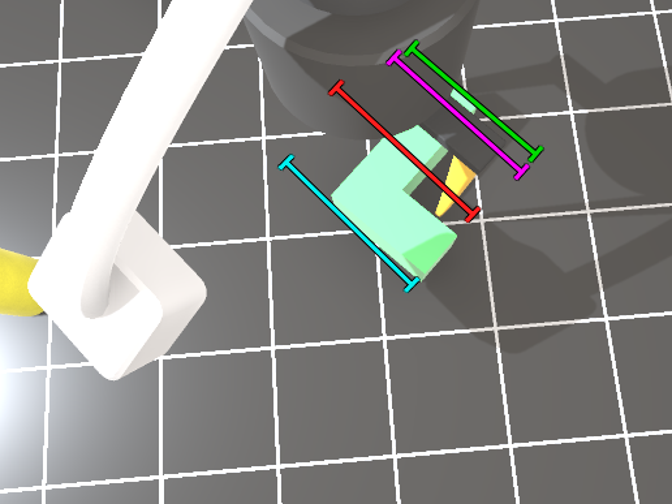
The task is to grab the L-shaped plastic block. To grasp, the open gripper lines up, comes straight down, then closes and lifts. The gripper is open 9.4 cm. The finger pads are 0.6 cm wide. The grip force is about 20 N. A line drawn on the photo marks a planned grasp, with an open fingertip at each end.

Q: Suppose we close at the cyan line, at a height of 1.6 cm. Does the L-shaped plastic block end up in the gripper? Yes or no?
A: No
